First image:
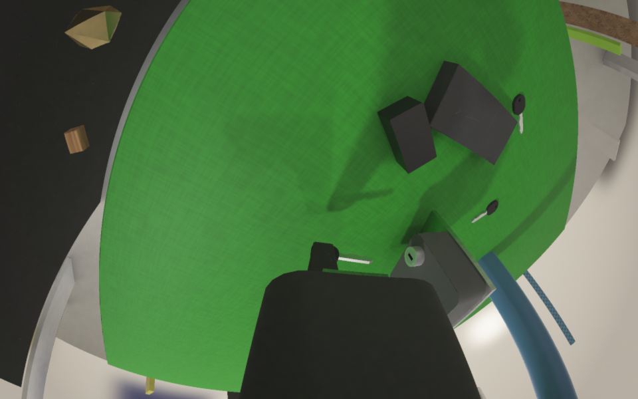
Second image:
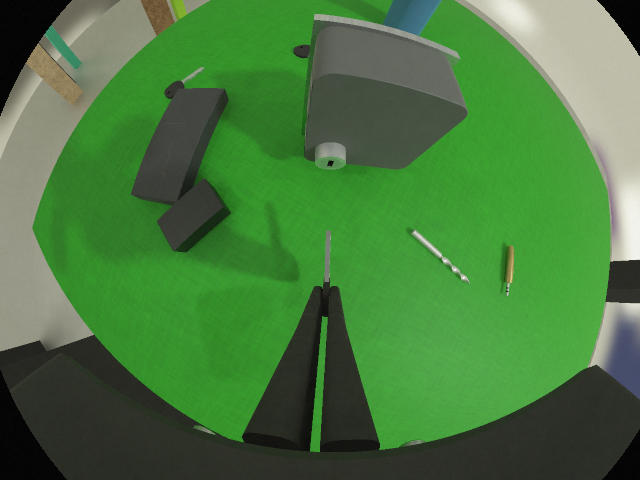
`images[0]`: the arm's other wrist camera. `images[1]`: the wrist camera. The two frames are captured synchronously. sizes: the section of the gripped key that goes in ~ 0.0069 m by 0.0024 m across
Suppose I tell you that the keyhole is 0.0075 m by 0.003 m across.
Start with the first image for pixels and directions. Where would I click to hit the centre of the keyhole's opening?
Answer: (410, 256)
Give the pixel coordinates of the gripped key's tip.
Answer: (372, 260)
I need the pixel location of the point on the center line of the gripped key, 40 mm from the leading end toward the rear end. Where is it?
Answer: (321, 252)
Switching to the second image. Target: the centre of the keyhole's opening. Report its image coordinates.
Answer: (330, 163)
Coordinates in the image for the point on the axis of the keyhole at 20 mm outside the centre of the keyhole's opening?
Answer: (330, 197)
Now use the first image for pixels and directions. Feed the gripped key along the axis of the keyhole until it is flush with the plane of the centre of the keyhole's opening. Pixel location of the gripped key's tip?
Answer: (410, 256)
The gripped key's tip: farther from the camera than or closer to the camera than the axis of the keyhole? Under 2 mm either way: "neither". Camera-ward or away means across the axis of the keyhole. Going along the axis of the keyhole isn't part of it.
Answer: neither
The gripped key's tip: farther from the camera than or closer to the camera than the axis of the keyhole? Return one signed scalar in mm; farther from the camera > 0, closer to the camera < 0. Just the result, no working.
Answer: -1
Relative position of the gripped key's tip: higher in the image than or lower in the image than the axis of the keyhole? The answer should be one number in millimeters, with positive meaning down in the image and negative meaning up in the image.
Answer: 0
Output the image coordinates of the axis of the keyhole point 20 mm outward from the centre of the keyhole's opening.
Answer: (391, 259)
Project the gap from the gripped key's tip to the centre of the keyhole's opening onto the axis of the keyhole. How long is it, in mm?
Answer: 38 mm
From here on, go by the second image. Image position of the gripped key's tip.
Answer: (328, 230)
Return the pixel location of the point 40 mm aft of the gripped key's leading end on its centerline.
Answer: (326, 300)
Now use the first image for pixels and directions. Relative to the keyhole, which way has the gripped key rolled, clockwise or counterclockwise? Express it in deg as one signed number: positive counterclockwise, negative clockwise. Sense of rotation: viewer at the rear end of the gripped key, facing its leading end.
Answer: 10
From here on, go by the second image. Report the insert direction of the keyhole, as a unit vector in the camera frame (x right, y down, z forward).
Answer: [0.00, -1.00, 0.08]
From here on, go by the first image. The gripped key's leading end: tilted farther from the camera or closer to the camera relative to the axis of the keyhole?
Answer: Closer
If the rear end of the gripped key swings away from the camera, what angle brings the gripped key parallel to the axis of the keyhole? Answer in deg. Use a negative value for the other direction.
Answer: -10
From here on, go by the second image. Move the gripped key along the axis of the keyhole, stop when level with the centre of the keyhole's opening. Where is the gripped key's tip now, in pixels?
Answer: (329, 163)
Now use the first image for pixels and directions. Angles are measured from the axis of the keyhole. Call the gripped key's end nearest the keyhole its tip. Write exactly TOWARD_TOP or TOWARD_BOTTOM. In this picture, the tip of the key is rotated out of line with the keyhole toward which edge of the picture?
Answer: TOWARD_BOTTOM
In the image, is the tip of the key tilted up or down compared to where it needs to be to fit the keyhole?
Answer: down
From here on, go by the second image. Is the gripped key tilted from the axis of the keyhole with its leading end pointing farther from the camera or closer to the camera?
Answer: Closer
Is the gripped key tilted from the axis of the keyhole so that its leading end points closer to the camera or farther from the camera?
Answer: Closer
